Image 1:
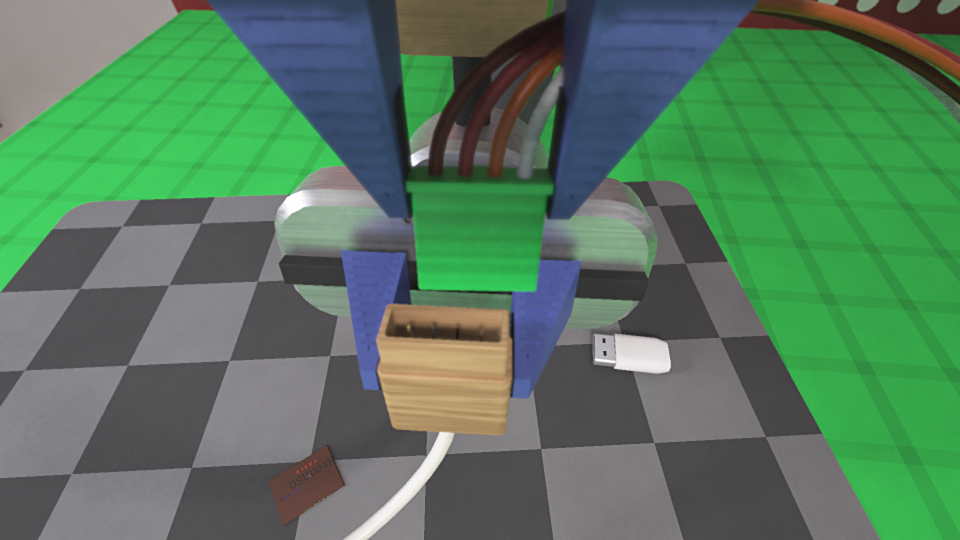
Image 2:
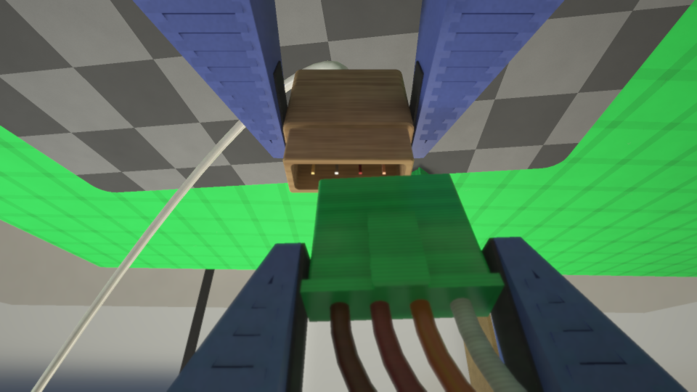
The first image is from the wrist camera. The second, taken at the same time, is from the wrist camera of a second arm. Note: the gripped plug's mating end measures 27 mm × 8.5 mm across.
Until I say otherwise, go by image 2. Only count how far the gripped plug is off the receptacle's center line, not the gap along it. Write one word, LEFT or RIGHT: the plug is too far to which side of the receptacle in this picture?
RIGHT
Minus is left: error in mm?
8.0 mm
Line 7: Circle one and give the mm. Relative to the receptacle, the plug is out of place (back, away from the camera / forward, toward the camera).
Forward, toward the camera, 5.4 mm
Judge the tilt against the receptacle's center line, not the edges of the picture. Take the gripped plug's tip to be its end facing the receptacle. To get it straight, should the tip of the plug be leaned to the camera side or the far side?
Lean it 8.3° to the camera side.
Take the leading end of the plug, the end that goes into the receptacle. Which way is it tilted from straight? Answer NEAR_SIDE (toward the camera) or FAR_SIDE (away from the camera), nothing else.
FAR_SIDE
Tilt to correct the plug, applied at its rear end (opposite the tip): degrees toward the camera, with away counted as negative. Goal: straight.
-8.3°
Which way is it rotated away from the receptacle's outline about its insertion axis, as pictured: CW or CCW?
CCW
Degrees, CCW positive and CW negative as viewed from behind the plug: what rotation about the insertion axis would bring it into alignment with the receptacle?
-3.2°
